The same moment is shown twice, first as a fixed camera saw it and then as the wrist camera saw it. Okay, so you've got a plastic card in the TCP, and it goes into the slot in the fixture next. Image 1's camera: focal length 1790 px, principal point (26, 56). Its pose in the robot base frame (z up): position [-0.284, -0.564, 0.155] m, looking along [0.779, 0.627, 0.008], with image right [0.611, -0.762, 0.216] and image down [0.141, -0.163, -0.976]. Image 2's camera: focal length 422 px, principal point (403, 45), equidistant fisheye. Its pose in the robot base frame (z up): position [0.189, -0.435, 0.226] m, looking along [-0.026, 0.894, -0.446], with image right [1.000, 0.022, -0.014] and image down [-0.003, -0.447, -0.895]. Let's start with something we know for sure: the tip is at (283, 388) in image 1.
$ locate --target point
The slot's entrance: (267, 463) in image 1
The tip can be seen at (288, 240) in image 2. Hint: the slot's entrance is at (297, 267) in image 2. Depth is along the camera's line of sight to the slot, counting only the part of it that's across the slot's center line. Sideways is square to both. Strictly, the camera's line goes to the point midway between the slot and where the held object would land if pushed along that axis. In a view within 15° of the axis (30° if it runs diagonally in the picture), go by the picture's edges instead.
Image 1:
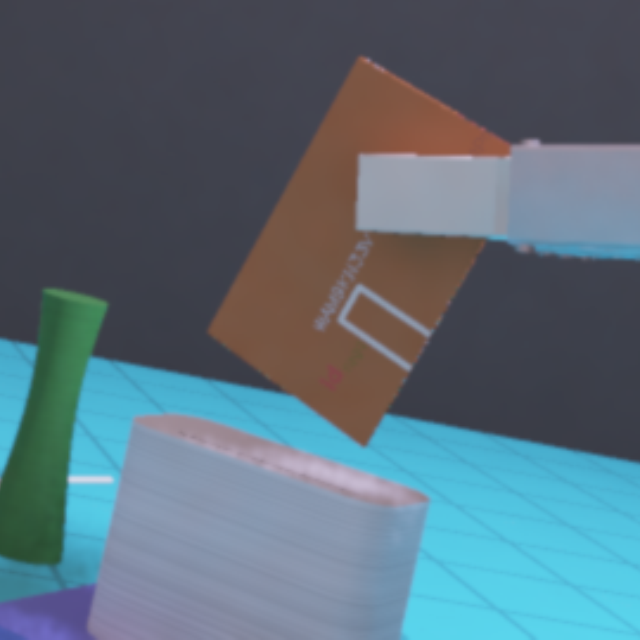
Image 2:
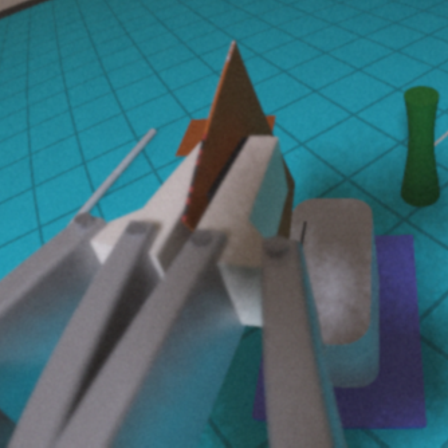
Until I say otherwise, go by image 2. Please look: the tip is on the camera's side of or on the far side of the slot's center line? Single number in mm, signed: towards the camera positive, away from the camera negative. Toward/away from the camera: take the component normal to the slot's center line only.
0.0
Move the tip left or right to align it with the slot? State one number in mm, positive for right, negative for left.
-0.1
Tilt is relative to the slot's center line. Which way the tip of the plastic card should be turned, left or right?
It should be turned to the left.
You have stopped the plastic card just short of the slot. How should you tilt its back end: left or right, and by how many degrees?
Right, 7.1°
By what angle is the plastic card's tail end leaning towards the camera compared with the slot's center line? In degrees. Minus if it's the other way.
16.6
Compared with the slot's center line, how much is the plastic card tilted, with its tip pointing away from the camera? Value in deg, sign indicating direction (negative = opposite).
16.6
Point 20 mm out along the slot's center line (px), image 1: (283, 389)
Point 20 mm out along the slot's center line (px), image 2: (288, 240)
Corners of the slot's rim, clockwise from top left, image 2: (303, 222), (306, 222), (291, 319), (287, 319)
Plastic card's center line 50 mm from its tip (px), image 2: (251, 186)
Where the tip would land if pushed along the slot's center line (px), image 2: (297, 267)
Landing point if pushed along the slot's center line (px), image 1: (267, 463)
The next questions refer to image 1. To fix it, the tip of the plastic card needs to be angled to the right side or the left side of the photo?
It needs to be angled to the right side.
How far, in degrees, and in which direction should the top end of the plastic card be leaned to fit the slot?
16.2° to the left
